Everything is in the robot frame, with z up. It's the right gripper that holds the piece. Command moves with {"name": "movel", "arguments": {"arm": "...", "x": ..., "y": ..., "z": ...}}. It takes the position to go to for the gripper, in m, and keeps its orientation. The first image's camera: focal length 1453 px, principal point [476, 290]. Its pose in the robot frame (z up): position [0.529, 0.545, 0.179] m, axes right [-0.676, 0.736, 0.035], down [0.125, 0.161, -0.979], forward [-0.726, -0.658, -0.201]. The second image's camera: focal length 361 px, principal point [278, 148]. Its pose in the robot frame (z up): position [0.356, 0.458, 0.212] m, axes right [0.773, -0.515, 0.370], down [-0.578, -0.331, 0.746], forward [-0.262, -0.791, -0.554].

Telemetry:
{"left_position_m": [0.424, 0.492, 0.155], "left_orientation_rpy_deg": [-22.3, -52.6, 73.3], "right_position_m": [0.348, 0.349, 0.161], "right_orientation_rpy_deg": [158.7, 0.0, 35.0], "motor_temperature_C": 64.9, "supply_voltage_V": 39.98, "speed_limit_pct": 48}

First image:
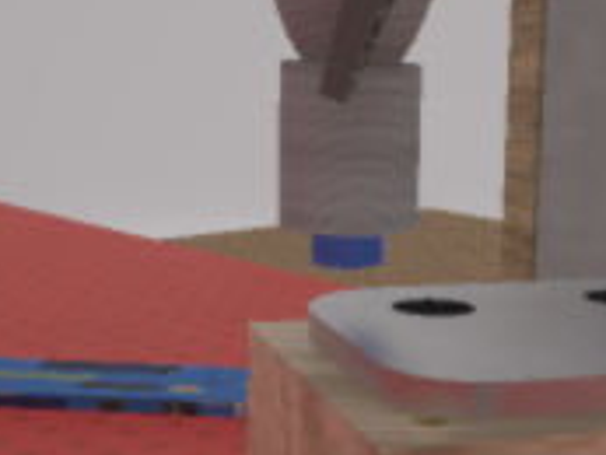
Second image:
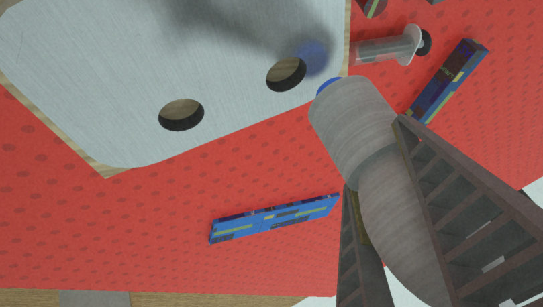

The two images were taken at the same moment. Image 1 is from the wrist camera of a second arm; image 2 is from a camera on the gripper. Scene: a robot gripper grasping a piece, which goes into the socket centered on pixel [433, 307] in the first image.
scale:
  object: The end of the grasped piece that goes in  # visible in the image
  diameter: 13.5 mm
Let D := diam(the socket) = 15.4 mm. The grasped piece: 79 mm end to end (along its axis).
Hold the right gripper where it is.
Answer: {"name": "movel", "arguments": {"arm": "right", "x": 0.348, "y": 0.349, "z": 0.161}}
